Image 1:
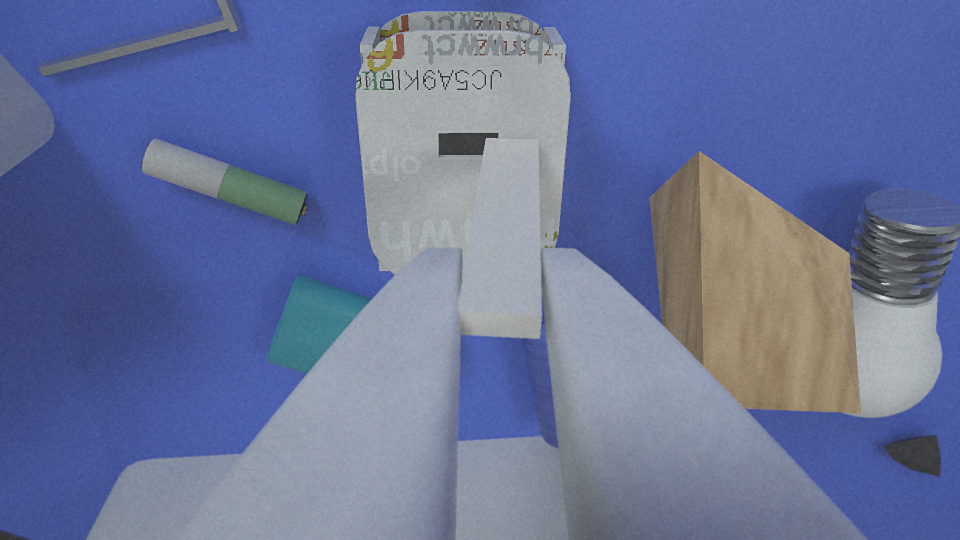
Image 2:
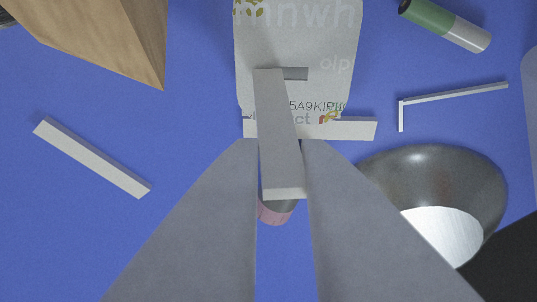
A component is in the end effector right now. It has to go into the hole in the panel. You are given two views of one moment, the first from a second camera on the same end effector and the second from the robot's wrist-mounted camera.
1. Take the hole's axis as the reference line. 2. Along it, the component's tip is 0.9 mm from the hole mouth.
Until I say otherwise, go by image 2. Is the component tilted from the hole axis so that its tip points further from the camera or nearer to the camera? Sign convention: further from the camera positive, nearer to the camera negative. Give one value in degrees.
0

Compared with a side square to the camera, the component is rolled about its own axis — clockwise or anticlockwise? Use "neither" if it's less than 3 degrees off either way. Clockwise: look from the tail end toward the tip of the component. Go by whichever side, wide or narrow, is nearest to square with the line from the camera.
Clockwise

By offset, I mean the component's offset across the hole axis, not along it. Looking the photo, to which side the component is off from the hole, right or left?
Left

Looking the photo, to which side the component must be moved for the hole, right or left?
Right

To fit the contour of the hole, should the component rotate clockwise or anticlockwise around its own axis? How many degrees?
0 degrees

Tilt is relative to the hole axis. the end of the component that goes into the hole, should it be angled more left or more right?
right

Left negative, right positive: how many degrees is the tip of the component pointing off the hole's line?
-6°
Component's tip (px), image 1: (511,147)
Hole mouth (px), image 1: (468,145)
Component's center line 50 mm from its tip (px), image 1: (504,246)
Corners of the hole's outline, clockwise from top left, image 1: (438,133), (498,133), (497,157), (439,157)
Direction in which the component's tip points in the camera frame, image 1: [0.07, -0.54, 0.84]
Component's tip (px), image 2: (266,73)
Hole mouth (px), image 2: (291,73)
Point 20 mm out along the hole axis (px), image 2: (291,96)
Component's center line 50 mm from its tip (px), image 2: (277,141)
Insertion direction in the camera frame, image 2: [0.03, -0.63, 0.78]
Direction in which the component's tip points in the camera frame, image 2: [-0.08, -0.64, 0.77]
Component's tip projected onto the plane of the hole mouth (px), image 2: (266,72)
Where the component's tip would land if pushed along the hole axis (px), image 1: (511,146)

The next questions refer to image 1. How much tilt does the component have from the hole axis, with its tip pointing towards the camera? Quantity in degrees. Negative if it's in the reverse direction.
-1

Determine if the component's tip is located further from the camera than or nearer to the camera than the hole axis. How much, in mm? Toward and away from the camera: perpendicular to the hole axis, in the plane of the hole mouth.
Further, 1.9 mm

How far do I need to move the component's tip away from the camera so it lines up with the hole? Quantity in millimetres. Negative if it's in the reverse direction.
-1.9
